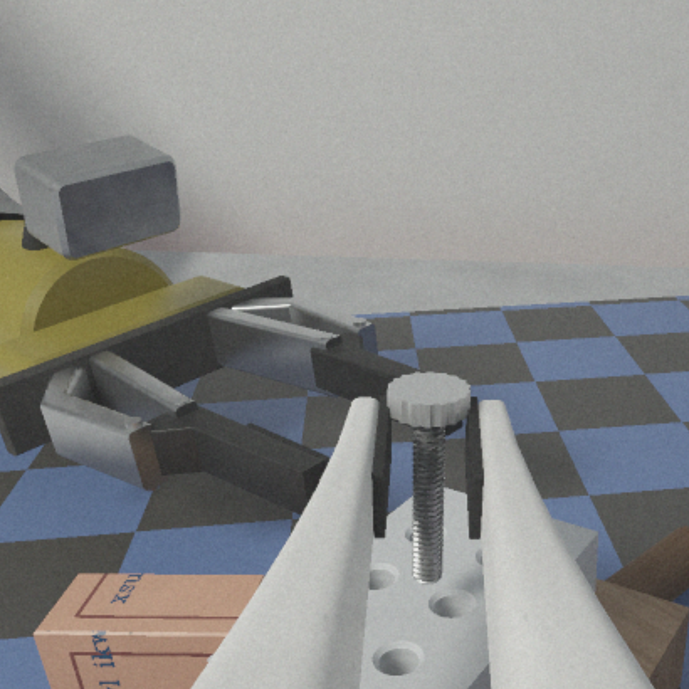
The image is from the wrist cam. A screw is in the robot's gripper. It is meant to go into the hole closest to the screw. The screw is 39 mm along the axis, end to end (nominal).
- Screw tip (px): x=427, y=575
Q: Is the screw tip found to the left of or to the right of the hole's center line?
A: Left
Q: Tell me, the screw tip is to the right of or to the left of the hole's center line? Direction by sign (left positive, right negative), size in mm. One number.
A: 5
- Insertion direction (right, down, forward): [0.02, 0.88, 0.47]
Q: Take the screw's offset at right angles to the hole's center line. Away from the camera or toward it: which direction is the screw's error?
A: Toward the camera.
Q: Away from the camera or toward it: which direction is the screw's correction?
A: Away from the camera.
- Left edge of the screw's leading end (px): x=412, y=576
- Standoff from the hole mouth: 8 mm
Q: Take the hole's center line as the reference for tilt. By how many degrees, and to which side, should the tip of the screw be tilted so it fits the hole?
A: 3° to the right
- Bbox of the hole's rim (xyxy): [433, 591, 470, 614]
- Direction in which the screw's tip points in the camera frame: [-0.03, 0.88, 0.47]
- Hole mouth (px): x=452, y=602
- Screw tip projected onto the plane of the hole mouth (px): x=429, y=608
